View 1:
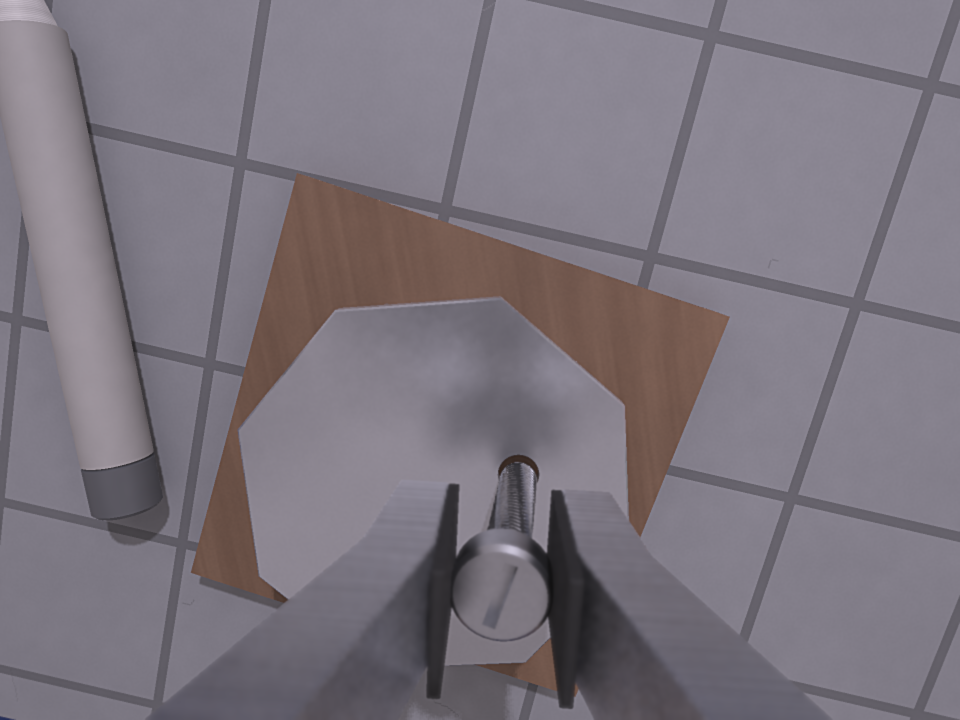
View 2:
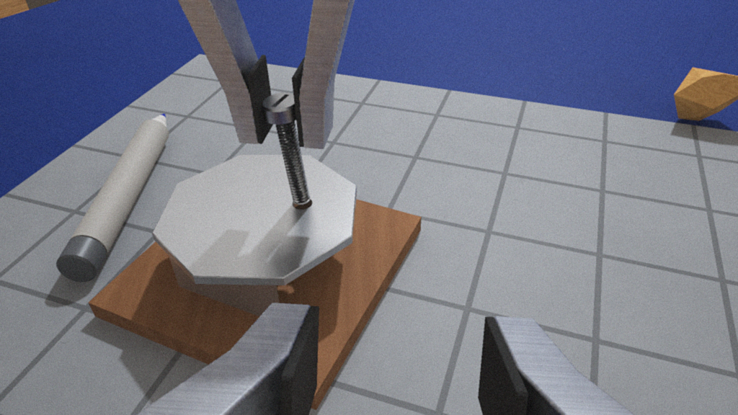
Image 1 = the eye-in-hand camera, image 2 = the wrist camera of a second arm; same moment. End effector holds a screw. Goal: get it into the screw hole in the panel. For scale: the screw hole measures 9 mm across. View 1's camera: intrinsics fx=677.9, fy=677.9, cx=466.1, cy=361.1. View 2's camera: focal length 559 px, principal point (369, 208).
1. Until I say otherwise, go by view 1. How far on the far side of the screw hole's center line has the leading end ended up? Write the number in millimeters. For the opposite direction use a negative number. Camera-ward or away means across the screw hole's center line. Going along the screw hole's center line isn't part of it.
+0.2

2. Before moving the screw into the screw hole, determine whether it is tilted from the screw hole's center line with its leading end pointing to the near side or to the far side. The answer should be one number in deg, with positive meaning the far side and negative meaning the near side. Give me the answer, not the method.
+1

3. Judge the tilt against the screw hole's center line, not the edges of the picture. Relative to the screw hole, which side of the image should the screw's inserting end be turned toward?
Left
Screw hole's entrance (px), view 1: (518, 474)
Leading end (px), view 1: (518, 479)
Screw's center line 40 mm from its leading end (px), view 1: (504, 569)
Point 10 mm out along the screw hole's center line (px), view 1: (519, 491)
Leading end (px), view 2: (301, 199)
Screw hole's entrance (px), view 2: (302, 203)
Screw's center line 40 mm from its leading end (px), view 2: (284, 119)
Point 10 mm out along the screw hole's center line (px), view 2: (300, 185)
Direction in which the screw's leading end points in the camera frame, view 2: [0.10, 0.78, 0.62]
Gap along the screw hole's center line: 2.2 mm
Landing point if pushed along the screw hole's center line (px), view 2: (302, 203)
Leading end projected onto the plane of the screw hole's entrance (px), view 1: (518, 475)
